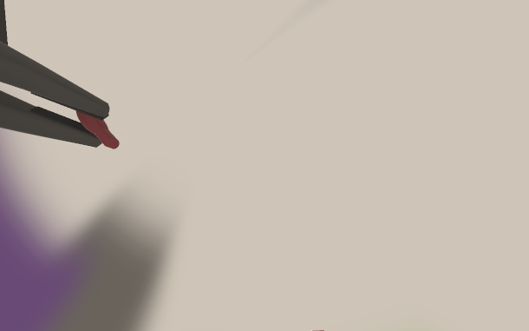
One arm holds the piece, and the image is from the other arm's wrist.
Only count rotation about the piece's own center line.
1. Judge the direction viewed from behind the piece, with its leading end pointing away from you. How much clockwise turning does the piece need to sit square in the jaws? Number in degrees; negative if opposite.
25.4

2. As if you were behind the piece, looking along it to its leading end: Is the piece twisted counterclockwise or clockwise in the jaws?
counterclockwise

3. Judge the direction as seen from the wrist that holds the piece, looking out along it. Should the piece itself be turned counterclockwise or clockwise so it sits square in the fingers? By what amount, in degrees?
25.4° clockwise

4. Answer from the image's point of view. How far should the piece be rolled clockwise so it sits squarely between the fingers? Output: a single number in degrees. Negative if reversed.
-25.4

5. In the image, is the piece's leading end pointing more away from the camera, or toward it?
toward
